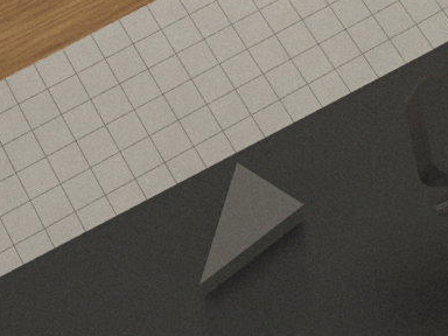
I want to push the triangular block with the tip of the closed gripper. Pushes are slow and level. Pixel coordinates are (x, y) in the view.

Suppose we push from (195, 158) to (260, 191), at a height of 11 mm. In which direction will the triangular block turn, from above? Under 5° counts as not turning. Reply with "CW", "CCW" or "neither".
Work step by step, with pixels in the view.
In the view, it goes mostly right.
The center of mass is at (248, 223).
The push's line passes above the center of mass.
Pushing right, above the center of mass, turns it clockwise.
Answer: CW
